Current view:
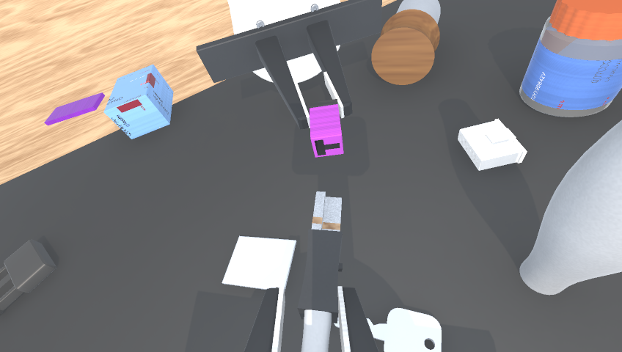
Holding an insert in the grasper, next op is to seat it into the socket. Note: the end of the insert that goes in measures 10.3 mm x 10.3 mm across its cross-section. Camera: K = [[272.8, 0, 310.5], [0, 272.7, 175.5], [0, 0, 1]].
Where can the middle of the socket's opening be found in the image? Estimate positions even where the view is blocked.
(327, 146)
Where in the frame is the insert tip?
(329, 199)
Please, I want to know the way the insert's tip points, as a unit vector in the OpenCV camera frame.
[0.12, -0.78, 0.62]
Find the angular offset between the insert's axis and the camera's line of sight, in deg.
56°
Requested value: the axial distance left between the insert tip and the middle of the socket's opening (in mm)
24 mm
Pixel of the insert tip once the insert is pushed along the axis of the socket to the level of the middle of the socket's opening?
(325, 154)
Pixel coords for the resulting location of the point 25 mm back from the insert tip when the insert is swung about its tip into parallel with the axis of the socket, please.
(333, 259)
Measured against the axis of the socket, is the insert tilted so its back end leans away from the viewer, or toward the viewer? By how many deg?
Toward, 5°
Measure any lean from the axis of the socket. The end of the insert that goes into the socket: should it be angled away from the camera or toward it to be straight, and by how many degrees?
Toward the camera, 5°
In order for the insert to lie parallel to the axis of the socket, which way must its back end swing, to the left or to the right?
Right
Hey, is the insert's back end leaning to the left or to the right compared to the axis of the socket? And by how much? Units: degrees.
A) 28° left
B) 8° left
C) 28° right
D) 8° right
B
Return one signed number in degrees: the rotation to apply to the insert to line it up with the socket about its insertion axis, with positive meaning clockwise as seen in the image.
-6
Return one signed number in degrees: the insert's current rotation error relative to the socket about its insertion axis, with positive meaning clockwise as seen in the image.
6
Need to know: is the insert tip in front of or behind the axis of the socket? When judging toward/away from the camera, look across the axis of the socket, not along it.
Behind
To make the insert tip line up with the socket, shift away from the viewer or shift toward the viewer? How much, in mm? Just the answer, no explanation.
Toward, 5 mm
